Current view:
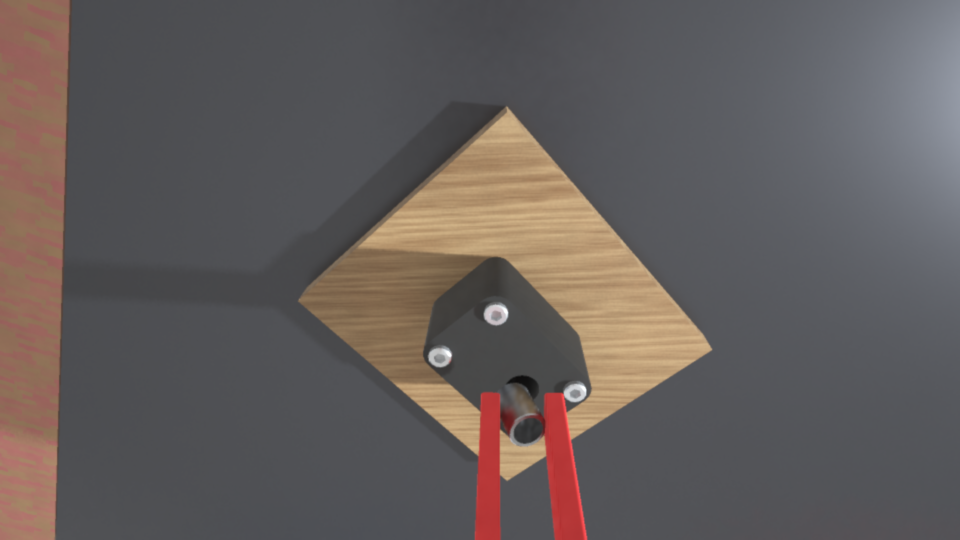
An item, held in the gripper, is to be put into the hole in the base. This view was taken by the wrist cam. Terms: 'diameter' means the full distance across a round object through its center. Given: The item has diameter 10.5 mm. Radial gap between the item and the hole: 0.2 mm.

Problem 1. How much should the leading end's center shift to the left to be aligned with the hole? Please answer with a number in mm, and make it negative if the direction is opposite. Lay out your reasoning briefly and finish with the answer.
Leading end at (511, 399), hole at (522, 389)
Gap along the axis ≈ 14.5 mm
Pushed straight in, it lands at (510, 368)
Its miss has a component of 10.7 px to the left
Scale that way ≈ 3.23 px/mm
Offset = 10.7 / 3.23 = 3.3 mm
So: -3.3
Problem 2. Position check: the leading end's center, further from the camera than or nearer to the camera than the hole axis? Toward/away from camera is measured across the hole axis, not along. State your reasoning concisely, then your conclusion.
Leading end at (511, 399), hole at (522, 389)
Gap along the axis ≈ 14.5 mm
Pushed straight in, it lands at (510, 368)
Its miss has a component of 20.9 px nearer to the camera
Scale that way ≈ 2.64 px/mm
Offset = 20.9 / 2.64 = 7.9 mm
So: nearer
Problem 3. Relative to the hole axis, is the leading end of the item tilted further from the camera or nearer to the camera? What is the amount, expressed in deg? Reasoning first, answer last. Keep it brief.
Leading end at (511, 399)
10 mm back along its center line: (522, 420)
If it were straight, that would be at (512, 422)
The difference has a component of 1.2 px nearer to the camera
At about 2.93 px/mm, that's 1.2 / 2.93 = 0.4 mm
Its back end leans asin(0.4 / 10) = 2° that way, so its leading end points further from the camera
So: 2° further
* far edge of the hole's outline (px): (522, 403)
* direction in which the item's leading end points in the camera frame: [-0.25, -0.37, 0.89]
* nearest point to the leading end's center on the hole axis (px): (523, 420)
